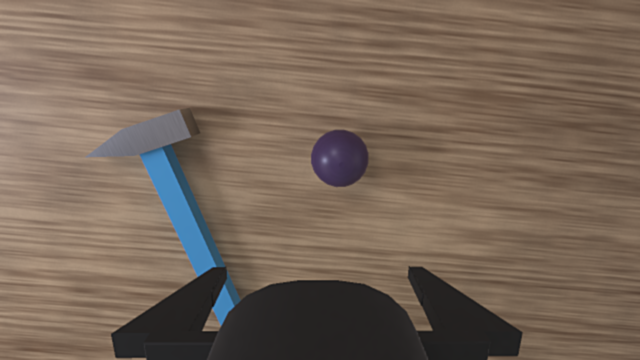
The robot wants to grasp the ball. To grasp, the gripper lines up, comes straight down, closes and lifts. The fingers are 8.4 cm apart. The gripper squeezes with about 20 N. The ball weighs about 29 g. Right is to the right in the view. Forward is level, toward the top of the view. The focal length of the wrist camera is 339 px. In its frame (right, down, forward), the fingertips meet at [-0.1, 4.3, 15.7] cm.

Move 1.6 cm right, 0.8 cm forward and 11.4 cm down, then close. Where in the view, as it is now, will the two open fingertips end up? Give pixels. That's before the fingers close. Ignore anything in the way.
[284, 186] and [392, 186]

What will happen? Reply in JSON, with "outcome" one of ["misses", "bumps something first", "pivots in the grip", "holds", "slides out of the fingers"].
{"outcome": "slides out of the fingers"}

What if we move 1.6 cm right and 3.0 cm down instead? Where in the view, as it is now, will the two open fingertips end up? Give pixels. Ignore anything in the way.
[269, 243] and [422, 243]

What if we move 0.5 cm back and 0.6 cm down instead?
[230, 274] and [404, 273]

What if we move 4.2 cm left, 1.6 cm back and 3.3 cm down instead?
[168, 267] and [316, 267]

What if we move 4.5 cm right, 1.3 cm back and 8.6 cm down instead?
[321, 224] and [438, 224]

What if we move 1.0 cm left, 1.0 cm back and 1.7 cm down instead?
[217, 271] and [379, 271]

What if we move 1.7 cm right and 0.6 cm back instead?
[264, 284] and [443, 283]

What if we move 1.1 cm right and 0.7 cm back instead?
[250, 286] and [429, 285]

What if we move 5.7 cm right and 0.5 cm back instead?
[349, 281] and [528, 281]
